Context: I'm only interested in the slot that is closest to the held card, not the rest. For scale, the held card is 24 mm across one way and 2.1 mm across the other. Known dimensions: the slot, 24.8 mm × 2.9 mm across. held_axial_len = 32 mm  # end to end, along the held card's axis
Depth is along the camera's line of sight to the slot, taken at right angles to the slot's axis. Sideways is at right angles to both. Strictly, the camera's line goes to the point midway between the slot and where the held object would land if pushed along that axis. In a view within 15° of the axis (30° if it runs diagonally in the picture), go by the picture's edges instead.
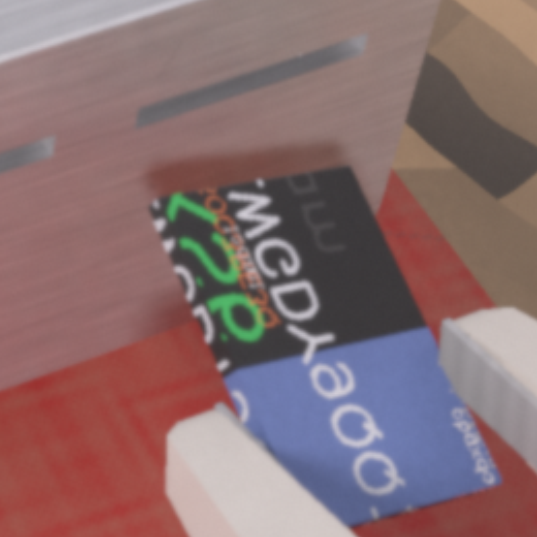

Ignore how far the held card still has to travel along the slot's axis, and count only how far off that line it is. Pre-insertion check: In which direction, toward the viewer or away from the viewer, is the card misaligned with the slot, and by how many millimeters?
Away from the viewer, 2.4 mm
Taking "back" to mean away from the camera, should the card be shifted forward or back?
forward
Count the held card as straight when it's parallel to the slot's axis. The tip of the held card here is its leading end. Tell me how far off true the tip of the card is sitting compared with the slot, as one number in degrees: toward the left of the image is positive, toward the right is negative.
-12.8°
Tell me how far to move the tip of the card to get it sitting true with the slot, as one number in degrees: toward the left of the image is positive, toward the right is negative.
12.8°
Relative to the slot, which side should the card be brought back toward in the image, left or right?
Right
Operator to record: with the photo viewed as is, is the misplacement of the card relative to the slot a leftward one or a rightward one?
Leftward
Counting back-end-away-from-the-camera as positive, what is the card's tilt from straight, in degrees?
16.1 degrees
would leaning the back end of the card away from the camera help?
no
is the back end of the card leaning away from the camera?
yes
